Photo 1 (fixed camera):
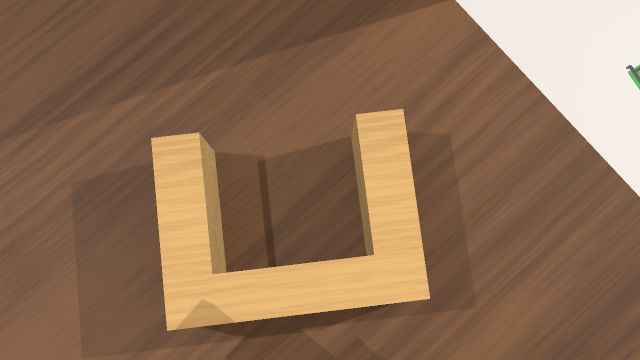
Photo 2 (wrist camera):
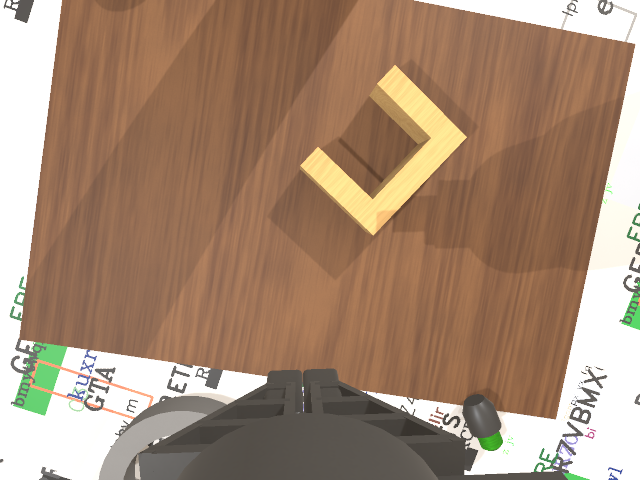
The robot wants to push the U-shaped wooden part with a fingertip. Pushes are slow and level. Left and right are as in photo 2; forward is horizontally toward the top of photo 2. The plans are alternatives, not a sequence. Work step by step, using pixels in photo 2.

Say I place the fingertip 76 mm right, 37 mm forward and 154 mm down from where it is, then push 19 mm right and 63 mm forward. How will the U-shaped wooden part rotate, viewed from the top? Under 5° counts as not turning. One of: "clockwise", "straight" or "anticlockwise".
Center of mass: [387, 161]
Path: [420, 237] to [451, 137]
Looking along the push, its line passes 34 mm right of the center of mass.
Pushing on the right turns it counterclockwise.
Answer: anticlockwise

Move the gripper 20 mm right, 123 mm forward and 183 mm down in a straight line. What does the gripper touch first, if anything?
Path of the gripper's tip: [303, 391] to [329, 108]
Height above the table: 173 mm to -10 mm
After 171 mm, a finger hits the U-shaped wooden part at [323, 155].
Answer: The U-shaped wooden part

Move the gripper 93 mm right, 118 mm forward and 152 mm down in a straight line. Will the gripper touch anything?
Path of the gripper's tip: [303, 391] to [449, 108]
Height above the table: 173 mm to 21 mm
After 197 mm, a finger hits the U-shaped wooden part at [446, 132].
Answer: Yes

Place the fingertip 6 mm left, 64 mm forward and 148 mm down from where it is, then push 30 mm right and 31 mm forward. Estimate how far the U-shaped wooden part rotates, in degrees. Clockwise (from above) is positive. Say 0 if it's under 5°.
Center of mass: [387, 161]
Path: [290, 196] to [338, 144]
Looking along the push, its line passes 29 mm left of the center of mass.
Pushing on the left turns it clockwise.
Answer: 25

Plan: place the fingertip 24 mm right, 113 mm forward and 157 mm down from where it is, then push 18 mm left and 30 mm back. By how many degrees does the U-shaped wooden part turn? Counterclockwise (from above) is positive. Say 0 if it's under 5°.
Center of mass: [387, 161]
Path: [338, 118] to [309, 166]
Looking along the push, its line passes 40 mm right of the center of mass.
Pushing on the right turns it counterclockwise.
Answer: 18
